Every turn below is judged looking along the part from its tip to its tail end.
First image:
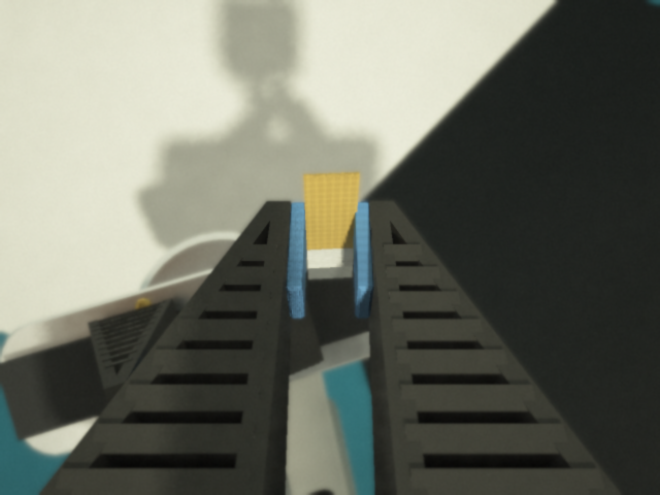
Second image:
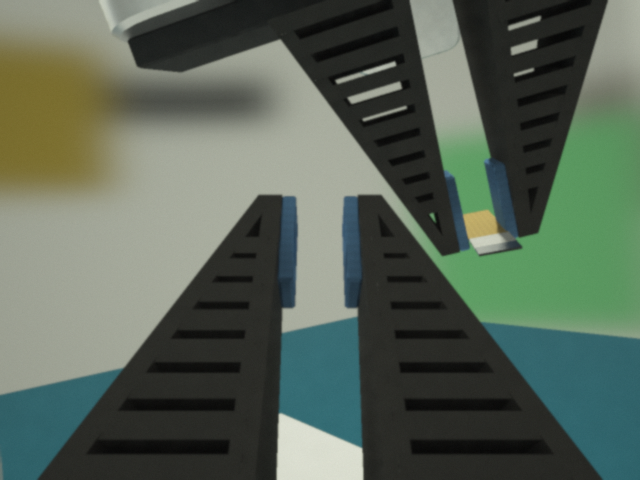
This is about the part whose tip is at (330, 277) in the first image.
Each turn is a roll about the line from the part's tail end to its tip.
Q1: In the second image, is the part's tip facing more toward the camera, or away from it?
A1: Toward
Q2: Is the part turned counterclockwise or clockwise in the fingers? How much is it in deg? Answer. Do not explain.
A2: Clockwise, 4°
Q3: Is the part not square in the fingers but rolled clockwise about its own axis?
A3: Yes
